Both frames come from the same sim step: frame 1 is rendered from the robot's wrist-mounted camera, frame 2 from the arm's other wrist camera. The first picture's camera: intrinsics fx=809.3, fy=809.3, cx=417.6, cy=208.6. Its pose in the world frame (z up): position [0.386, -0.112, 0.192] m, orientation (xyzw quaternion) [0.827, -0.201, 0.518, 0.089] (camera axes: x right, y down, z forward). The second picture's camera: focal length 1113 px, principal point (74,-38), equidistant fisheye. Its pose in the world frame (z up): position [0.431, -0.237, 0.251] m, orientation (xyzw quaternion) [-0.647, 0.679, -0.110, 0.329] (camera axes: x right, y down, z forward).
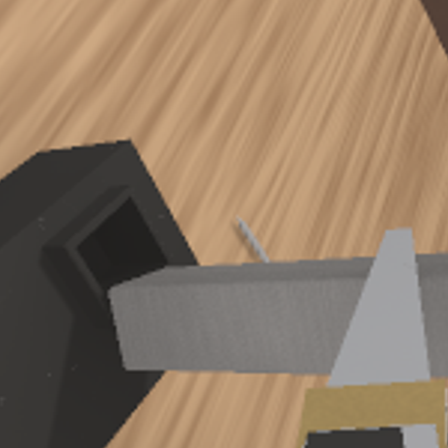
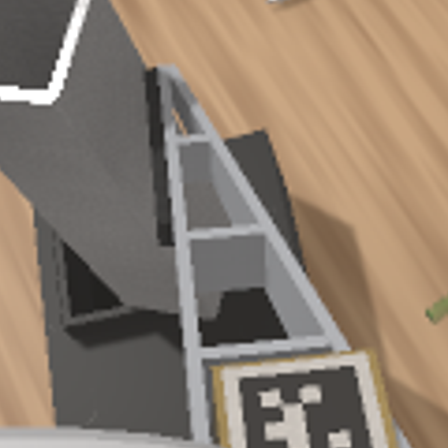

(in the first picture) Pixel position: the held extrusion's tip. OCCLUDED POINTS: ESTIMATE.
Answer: (148,317)

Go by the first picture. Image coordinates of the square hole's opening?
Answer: (125,255)

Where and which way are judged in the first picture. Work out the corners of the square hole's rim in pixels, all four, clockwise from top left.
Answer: (75,247), (130,196), (169,263), (119,317)

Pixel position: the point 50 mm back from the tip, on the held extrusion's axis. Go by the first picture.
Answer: (320,314)

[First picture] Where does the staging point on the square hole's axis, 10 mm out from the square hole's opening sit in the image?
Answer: (156,254)

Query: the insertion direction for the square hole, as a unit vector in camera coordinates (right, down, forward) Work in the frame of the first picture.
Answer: [-0.89, 0.06, 0.45]

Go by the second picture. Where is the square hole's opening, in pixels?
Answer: (112,261)

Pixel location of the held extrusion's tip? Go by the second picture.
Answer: (180,265)

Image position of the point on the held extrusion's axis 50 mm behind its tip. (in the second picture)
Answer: (104,162)

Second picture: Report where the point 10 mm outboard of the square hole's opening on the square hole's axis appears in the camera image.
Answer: (98,244)

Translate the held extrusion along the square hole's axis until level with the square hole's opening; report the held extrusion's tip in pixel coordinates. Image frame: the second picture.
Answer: (183,271)

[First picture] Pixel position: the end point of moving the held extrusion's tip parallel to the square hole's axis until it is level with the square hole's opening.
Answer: (138,317)

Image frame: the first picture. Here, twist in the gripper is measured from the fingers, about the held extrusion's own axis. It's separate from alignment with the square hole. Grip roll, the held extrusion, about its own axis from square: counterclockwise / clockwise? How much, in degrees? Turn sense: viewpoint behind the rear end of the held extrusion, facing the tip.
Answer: Clockwise, 20°

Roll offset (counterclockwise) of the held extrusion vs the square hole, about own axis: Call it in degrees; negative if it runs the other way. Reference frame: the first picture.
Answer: -24

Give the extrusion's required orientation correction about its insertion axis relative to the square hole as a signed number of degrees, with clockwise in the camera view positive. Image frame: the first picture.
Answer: -24°

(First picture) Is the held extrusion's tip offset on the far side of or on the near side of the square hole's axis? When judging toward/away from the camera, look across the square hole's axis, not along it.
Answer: Far side

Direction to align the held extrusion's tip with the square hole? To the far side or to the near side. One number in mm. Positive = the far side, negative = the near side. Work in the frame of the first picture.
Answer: -4.4

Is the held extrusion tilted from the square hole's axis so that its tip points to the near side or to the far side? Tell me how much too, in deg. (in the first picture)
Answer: Far side, 1°

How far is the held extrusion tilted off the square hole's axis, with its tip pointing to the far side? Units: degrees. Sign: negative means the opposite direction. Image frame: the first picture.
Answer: 1

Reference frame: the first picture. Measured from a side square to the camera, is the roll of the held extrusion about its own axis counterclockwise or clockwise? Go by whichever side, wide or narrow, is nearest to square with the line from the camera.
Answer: Counterclockwise

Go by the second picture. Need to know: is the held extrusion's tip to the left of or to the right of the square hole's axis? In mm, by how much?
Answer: Right, 14.9 mm

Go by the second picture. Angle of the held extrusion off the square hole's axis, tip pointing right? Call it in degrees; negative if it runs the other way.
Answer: 1
